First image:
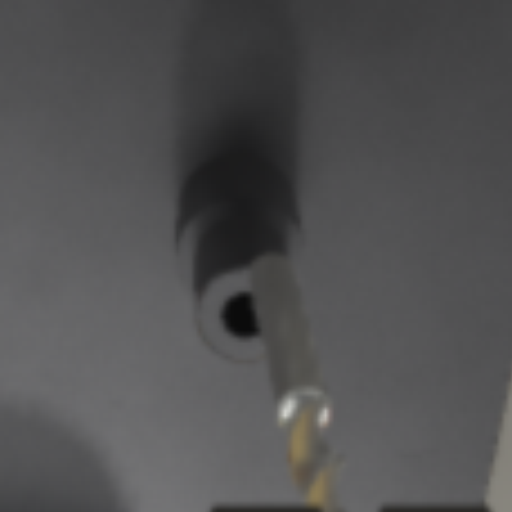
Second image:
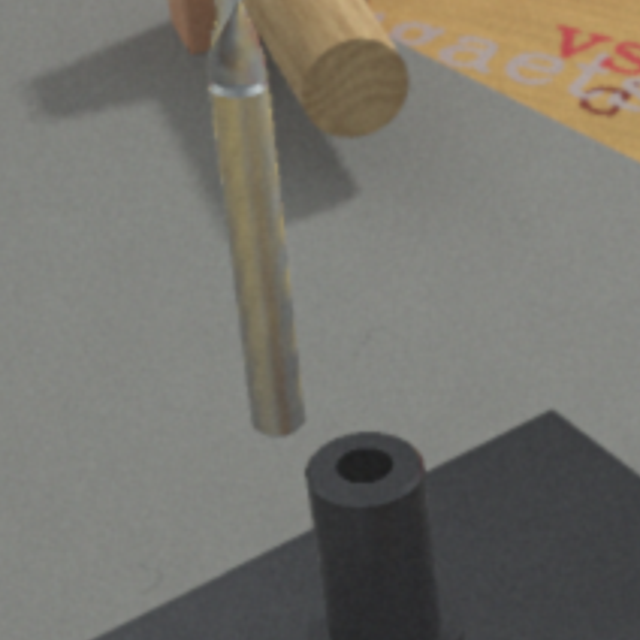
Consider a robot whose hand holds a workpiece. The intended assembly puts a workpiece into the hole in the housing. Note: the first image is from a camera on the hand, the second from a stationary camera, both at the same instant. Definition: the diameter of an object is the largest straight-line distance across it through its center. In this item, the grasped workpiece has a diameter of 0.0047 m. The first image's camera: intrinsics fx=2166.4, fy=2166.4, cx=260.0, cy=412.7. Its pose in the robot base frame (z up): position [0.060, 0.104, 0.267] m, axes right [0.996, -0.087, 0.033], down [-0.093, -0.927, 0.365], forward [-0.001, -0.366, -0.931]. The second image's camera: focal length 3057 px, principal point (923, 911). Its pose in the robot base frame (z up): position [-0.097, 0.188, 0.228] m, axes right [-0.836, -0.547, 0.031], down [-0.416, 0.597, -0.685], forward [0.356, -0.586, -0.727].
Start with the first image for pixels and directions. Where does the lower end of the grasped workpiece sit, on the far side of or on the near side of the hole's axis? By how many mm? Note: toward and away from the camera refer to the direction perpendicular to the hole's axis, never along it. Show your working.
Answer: The first image: leading end at (271, 273), hole at (245, 315)
The second image: leading end at (279, 425), hole at (364, 465)
Let g be the gap along the axis, d the offset away from the first image's camera, and s the offset to the right in the first image
s ≈ 3.0 mm
In the first image it looks -3.9 mm out along the axis: 0.32 g + 0.95 d - 0.02 s = -3.9
In the second image it looks 4.2 mm out along the axis: 0.79 g + 0.44 d + 0.43 s = 4.2
Solving: g = 7.3 mm, d = -6.5 mm
Answer: Near side, 6.5 mm

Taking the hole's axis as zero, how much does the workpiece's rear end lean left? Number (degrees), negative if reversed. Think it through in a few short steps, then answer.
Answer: Leading end at (271, 273)
30 mm back along its center line: (302, 402)
If it were straight, that would be at (284, 379)
The difference has a component of 15.3 px right
At about 11.56 px/mm, that's 15.3 / 11.56 = 1.3 mm
Its rear end leans asin(1.3 / 30) = 2° that way, so its leading end points left
Answer: -2

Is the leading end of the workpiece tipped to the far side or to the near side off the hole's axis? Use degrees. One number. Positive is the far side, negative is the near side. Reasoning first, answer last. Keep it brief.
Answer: If it were straight, the workpiece would be seen about 18° from end-on
It's seen about 23° from end-on
Its rear end leans 23 - 18 = 5° to the far side, so its leading end points to the near side
Answer: -5
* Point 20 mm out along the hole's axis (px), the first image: (251, 383)
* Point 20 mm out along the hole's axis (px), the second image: (340, 278)
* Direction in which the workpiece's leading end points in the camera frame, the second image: [-0.04, 0.75, 0.66]
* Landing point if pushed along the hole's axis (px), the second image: (289, 491)
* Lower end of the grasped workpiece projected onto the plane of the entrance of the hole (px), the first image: (269, 251)

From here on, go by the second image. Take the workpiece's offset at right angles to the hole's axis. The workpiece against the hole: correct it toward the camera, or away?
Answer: away

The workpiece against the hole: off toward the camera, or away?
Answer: toward the camera
